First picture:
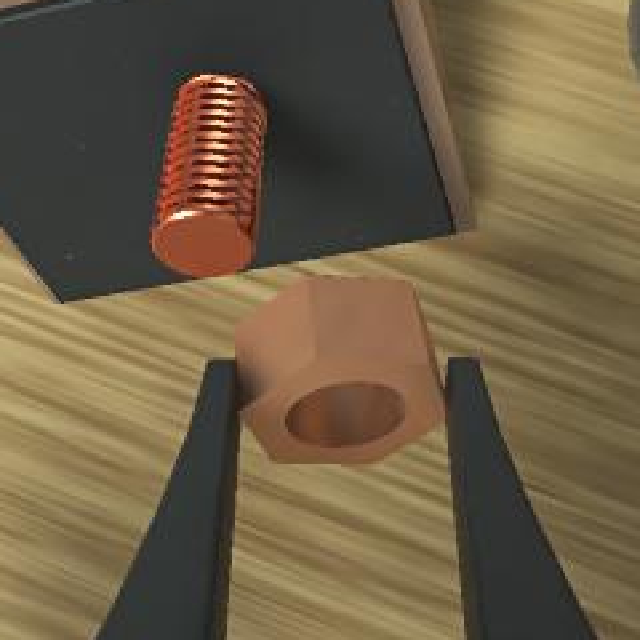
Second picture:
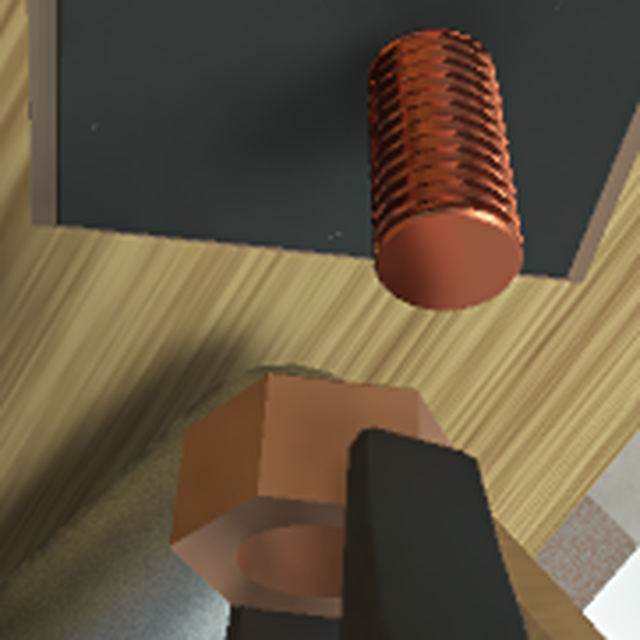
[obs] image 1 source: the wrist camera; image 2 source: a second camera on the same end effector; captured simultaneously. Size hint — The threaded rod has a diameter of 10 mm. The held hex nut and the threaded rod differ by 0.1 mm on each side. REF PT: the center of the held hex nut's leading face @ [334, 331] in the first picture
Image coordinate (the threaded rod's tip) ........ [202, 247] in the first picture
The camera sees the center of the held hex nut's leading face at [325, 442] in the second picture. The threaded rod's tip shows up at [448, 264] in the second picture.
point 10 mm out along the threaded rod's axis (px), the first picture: [191, 338]
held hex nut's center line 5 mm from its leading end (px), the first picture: [341, 379]
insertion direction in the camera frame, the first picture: [0.01, -0.69, 0.73]
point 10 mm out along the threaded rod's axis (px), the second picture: [460, 386]
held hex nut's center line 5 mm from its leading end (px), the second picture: [321, 511]
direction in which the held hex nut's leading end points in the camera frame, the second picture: [0.05, -0.76, 0.65]
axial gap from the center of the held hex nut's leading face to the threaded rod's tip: 6.9 mm
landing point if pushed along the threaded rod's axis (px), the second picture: [325, 361]
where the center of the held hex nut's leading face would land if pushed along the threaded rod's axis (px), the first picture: [334, 269]

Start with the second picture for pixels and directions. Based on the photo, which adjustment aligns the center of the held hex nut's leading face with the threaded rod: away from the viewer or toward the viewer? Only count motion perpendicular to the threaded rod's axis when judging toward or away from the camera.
toward

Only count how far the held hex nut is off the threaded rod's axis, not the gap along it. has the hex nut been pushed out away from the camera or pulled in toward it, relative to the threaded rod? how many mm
pushed out away from the camera, 9.3 mm

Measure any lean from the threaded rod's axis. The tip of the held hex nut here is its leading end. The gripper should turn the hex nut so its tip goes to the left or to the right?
So the tip goes to the left.

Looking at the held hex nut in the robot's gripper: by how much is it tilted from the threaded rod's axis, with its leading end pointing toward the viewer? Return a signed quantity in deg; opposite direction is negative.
5.9

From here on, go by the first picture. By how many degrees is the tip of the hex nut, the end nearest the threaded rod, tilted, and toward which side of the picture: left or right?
6.6° to the left

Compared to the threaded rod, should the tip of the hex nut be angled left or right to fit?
Right.

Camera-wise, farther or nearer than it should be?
Farther

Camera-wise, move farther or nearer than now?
Nearer
